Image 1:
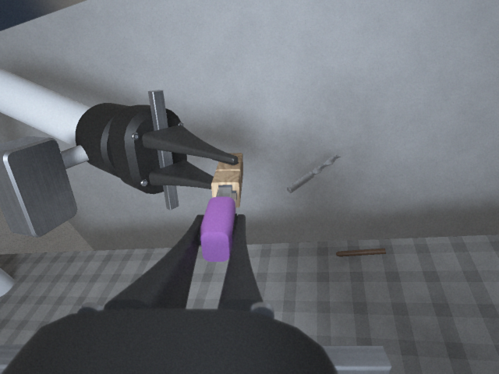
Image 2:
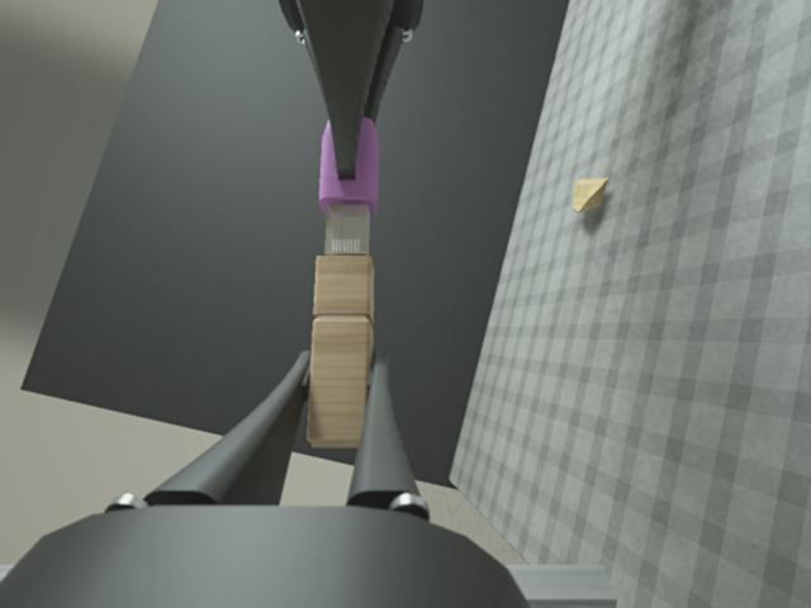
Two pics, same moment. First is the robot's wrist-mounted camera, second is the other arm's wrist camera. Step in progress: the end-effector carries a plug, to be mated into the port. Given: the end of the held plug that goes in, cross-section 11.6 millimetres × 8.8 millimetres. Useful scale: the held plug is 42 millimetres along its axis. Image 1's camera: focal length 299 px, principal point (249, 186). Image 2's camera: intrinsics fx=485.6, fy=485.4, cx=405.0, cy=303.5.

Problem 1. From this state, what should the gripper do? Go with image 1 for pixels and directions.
It's lined up and straight, so slide it straight in.
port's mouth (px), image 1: (225, 195)
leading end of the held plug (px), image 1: (225, 197)
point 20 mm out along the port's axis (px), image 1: (221, 214)
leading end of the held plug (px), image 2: (347, 257)
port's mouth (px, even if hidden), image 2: (346, 265)
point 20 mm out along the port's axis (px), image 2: (348, 200)
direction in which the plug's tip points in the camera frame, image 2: [0.00, 0.96, -0.27]
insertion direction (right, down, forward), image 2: [0.00, 0.96, -0.27]
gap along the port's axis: 2.3 mm
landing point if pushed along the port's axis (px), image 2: (346, 265)
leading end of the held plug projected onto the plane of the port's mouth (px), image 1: (225, 195)

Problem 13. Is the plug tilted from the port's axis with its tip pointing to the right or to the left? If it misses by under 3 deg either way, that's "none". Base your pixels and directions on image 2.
none
